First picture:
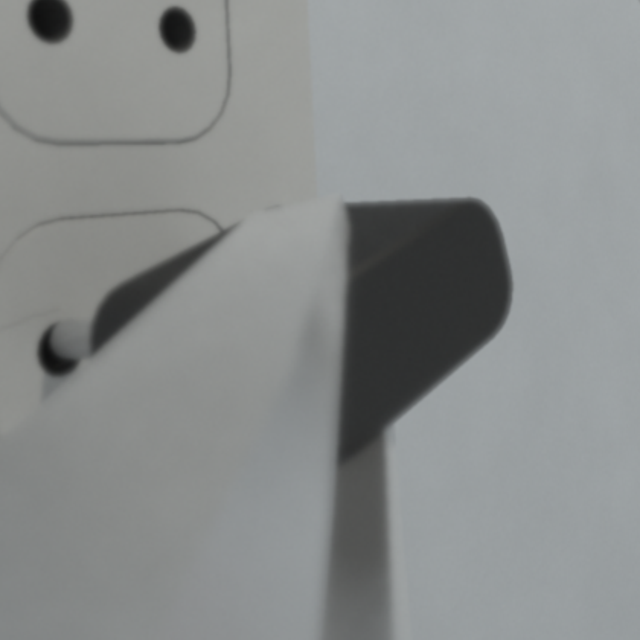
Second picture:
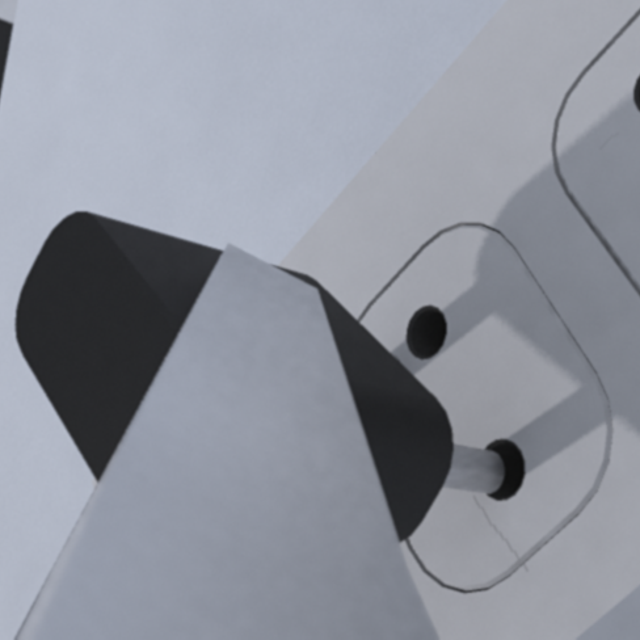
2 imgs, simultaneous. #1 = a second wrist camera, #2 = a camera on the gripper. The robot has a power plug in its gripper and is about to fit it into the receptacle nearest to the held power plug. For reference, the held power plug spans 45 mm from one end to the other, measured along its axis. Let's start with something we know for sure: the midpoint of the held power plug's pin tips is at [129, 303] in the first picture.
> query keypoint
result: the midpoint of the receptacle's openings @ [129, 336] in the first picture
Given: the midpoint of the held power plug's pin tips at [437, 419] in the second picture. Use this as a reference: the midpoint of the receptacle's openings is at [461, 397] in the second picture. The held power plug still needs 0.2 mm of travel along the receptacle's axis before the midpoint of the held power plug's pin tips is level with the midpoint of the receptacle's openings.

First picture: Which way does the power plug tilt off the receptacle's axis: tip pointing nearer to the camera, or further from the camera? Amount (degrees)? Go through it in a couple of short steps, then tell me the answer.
Tip at [129, 303]
30 mm back along its center line: [309, 310]
If it were straight, that would be at [309, 310]
The difference has a component of 0.3 px further from the camera
At about 6.56 px/mm, that's 0.3 / 6.56 = 0.0 mm
Its tail end leans asin(0.0 / 30) = 0° that way
=> 0 deg
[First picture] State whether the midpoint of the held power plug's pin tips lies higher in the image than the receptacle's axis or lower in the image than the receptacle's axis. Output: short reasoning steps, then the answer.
Tip at [129, 303], receptacle at [129, 336]
Gap along the axis ≈ 0.2 mm
Pushed straight in, it lands at [128, 303]
Its miss has a component of 32.9 px toward the top of the picture
Scale that way ≈ 8.44 px/mm
Offset = 32.9 / 8.44 = 3.9 mm
=> Higher
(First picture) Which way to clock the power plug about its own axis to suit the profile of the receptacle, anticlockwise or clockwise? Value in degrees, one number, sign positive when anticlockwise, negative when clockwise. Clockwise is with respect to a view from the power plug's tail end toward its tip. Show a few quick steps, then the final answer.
Across its tip, its midline runs from [124, 287] to [133, 319]
Matched to the receptacle, that would run from [128, 286] to [129, 321]
So it's rolled about 17° anticlockwise
=> -17
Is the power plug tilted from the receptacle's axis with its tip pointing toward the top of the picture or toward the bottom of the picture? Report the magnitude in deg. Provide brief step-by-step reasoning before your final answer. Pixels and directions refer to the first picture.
Tip at [129, 303]
30 mm back along its center line: [309, 310]
If it were straight, that would be at [309, 310]
The difference has a component of 0.2 px toward the bottom of the picture
At about 9.72 px/mm, that's 0.2 / 9.72 = 0.0 mm
Its tail end leans asin(0.0 / 30) = 0° that way
=> 0 deg
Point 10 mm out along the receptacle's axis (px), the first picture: [183, 340]
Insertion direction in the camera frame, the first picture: [-0.79, 0.09, 0.60]
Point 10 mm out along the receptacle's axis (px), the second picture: [399, 383]
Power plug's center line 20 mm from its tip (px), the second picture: [305, 392]
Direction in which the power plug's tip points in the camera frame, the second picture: [0.72, 0.28, 0.64]
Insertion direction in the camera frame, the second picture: [0.72, 0.28, 0.64]
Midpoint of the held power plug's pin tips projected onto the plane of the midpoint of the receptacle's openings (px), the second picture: [438, 419]
